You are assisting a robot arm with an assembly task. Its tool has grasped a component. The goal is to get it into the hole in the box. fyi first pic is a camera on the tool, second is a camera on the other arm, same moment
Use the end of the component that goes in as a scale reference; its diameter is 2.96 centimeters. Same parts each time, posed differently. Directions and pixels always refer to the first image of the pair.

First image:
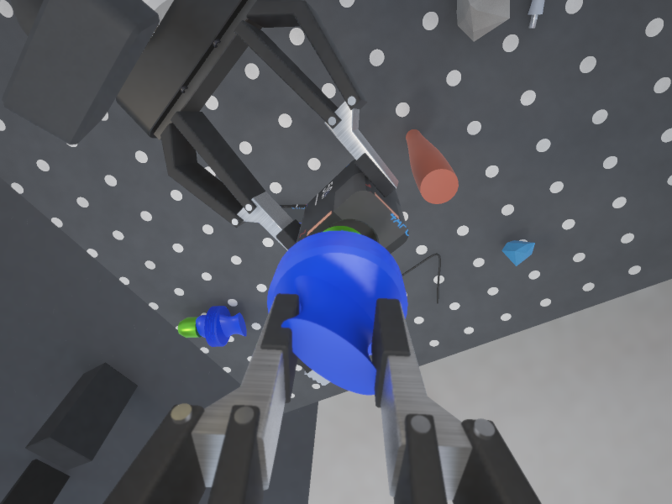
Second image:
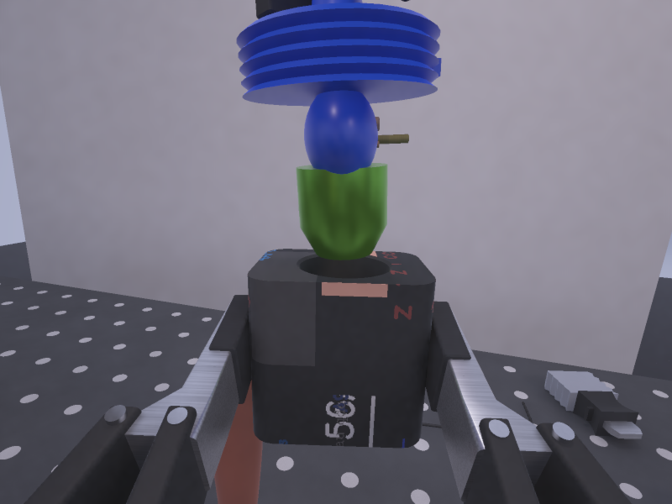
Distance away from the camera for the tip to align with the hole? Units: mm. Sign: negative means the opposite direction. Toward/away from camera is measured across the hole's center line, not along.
5.4
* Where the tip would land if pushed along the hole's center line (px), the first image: (341, 237)

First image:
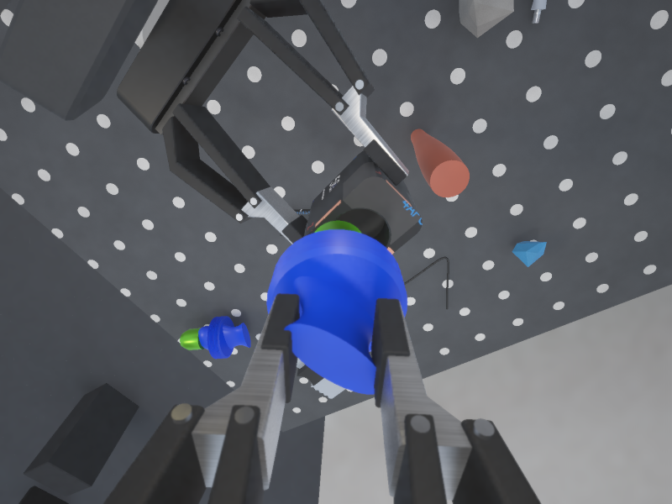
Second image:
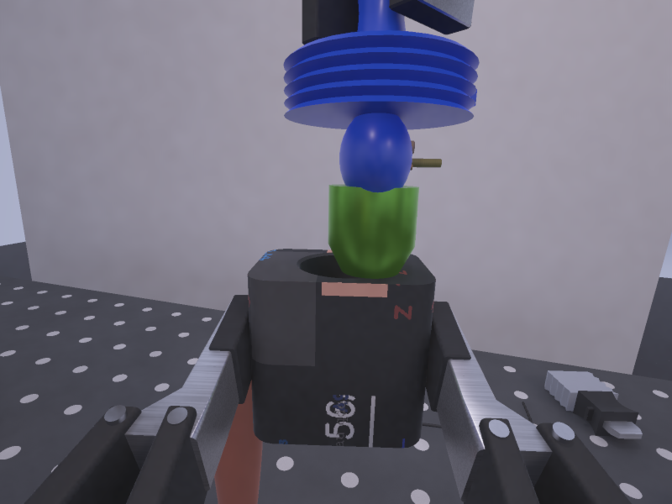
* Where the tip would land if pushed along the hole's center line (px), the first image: (338, 237)
